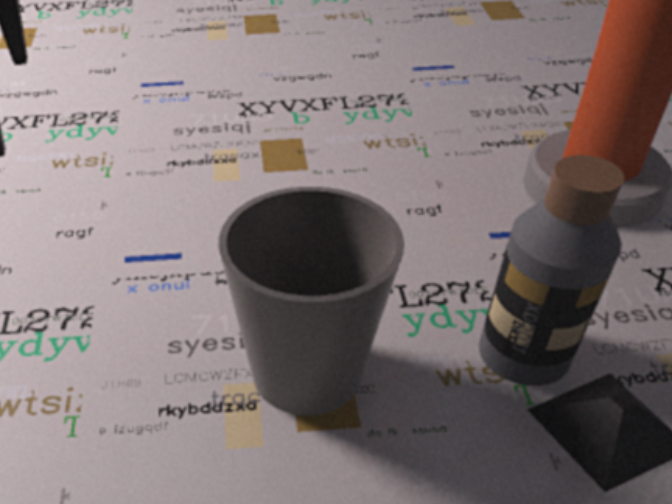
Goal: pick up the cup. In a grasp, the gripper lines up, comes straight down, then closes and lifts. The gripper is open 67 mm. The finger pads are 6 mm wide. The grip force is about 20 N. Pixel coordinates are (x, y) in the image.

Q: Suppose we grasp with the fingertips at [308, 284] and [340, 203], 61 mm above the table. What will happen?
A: It's held firmly, and lifts cleanly.
